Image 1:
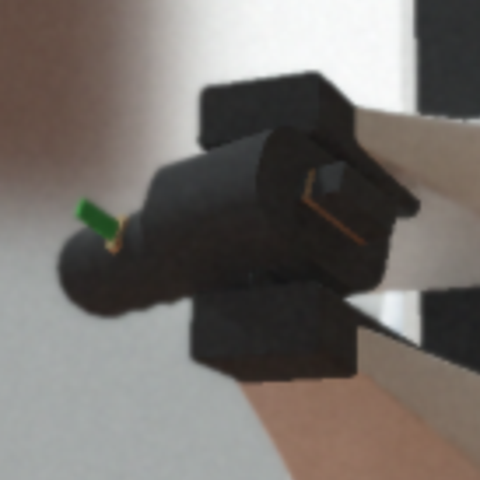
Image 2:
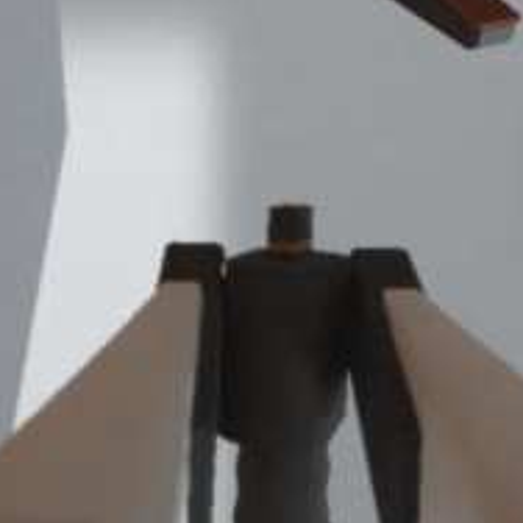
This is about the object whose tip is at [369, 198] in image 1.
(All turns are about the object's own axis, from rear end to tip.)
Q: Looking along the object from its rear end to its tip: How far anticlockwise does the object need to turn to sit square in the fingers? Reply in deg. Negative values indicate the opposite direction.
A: -17
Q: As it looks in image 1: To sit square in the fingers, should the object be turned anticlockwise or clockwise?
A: Anticlockwise
